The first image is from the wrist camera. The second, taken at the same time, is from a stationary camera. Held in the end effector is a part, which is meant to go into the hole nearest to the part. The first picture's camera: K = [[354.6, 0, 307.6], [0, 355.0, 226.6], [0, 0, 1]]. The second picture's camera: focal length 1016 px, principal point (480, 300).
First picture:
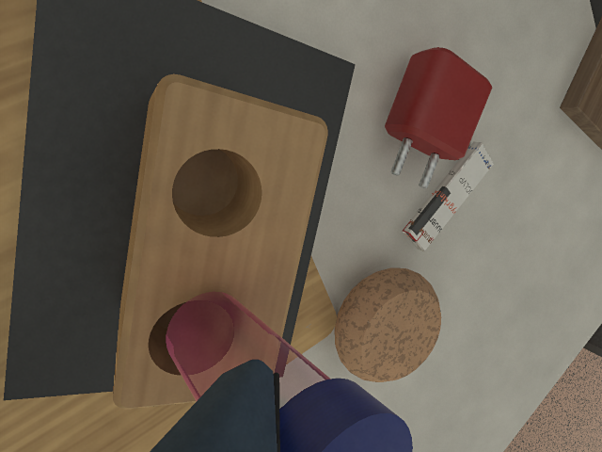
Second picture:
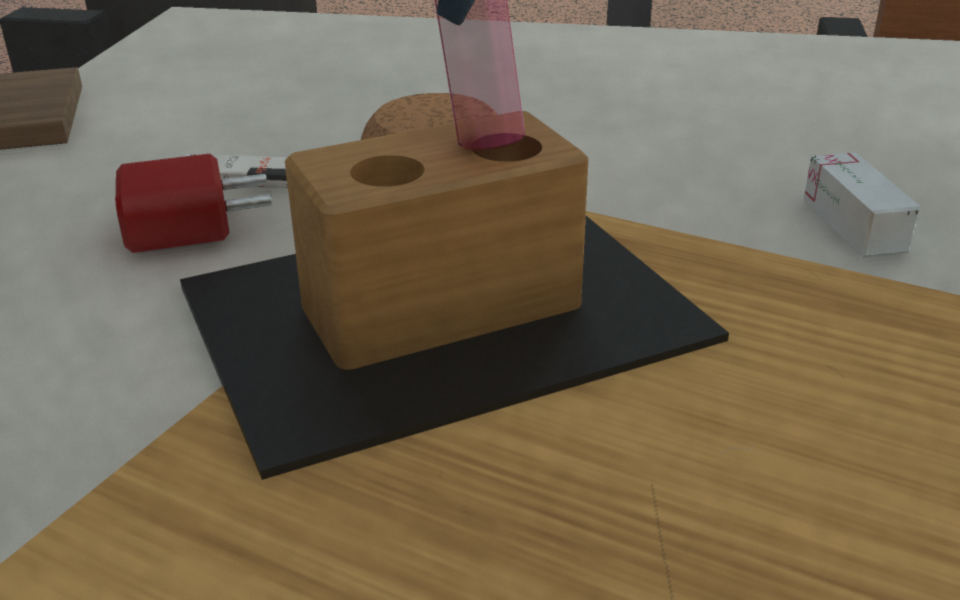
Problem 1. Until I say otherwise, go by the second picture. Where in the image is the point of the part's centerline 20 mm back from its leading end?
(482, 75)
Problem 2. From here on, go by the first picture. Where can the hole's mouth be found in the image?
(193, 338)
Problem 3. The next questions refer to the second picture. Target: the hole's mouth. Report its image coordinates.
(506, 146)
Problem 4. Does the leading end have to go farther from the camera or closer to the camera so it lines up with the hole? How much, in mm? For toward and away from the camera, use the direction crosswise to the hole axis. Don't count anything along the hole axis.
0.6 mm closer
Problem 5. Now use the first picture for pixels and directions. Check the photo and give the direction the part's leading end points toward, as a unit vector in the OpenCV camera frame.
[-0.58, -0.19, 0.79]
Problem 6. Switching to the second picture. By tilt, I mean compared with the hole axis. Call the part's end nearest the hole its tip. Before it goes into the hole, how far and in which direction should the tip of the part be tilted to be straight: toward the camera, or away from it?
7° away from the camera
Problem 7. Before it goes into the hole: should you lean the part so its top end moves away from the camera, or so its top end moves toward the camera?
toward
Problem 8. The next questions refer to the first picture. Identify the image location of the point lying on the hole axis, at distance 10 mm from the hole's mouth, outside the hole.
(199, 360)
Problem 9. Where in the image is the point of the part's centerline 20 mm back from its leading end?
(239, 367)
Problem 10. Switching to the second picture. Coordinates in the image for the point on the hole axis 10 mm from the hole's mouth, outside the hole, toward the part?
(506, 116)
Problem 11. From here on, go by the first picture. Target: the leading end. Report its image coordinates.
(206, 328)
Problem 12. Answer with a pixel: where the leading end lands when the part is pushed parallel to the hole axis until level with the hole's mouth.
(205, 325)
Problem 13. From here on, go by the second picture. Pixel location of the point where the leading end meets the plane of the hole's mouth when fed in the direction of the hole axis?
(491, 146)
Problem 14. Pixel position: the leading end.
(491, 140)
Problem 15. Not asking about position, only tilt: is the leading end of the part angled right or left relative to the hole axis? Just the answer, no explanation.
right
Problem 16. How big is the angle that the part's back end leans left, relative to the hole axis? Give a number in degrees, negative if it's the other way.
+8
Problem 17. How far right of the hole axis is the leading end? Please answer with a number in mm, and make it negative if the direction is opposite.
-4.5
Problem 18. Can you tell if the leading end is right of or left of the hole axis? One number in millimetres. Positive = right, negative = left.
-4.5
